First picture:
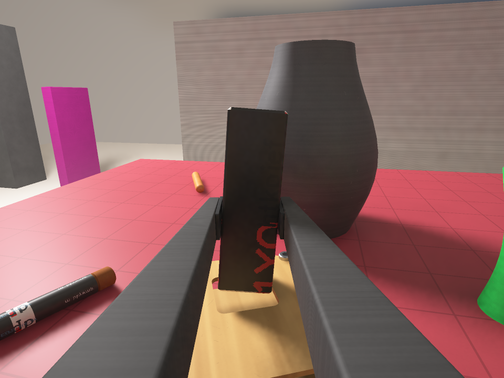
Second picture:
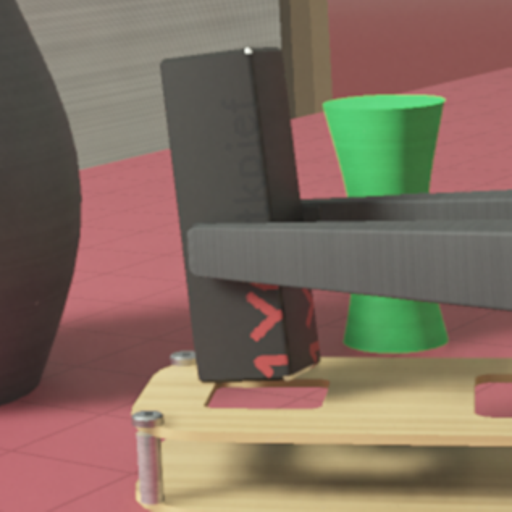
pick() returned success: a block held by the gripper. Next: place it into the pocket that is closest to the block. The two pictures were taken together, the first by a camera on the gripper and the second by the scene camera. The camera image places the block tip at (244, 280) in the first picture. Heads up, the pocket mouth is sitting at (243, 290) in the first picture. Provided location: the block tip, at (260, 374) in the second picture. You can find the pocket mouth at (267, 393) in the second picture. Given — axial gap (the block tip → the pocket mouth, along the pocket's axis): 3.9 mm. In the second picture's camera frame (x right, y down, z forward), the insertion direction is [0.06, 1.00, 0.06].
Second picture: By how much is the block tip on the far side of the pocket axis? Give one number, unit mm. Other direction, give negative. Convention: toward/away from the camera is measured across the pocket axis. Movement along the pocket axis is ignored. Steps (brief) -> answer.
The second picture: tip at (260, 374), pocket at (267, 393)
The first picture: tip at (244, 280), pocket at (243, 290)
Let g be the gap along the axis, d the offset away from the second picture's camera, and s the offset to the right in the second picture
s ≈ -1.3 mm
In the second picture it looks 4.0 mm out along the axis: 0.97 g + 0.26 d = 4.0
In the first picture it looks 0.6 mm across the axis (right is positive): 0.95 d + 0.31 s = 0.6
Solving: g = 3.8 mm, d = 1.1 mm
Final answer: 1.1

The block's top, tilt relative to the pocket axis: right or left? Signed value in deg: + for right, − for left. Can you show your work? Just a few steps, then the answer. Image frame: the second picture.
Tip at (260, 374)
50 mm back along its center line: (232, 145)
If it were straight, that would be at (248, 146)
The difference has a component of 15.8 px left
At about 4.65 px/mm, that's 15.8 / 4.65 = 3.4 mm
Its top leans asin(3.4 / 50) = 4° that way, so its tip points right
Final answer: -4

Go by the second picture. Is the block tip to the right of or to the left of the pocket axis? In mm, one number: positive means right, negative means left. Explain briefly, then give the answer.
Tip at (260, 374), pocket at (267, 393)
Gap along the axis ≈ 3.9 mm
Pushed straight in, it lands at (261, 392)
Its miss has a component of 6.0 px left
Scale that way ≈ 4.66 px/mm
Offset = 6.0 / 4.66 = 1.3 mm
Final answer: -1.3

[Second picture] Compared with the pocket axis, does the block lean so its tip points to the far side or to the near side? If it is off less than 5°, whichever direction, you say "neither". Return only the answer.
near side

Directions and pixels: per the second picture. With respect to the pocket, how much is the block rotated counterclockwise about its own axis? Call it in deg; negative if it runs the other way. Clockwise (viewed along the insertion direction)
-12

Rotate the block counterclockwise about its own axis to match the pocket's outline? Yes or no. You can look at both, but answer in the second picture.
yes
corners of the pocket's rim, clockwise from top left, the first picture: (211, 278), (264, 270), (281, 304), (217, 314)
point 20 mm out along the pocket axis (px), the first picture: (242, 248)
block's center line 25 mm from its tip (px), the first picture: (248, 224)
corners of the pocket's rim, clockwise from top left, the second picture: (217, 378), (331, 378), (321, 409), (201, 408)
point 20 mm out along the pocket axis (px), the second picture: (262, 302)
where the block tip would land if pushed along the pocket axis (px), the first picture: (245, 288)
